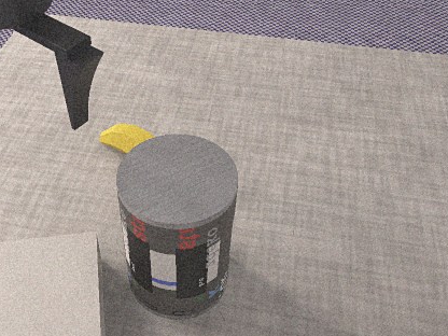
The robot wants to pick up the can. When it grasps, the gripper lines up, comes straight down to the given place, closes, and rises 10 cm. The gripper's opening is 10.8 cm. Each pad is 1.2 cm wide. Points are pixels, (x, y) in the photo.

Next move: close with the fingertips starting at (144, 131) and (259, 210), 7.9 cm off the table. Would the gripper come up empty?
Yes.
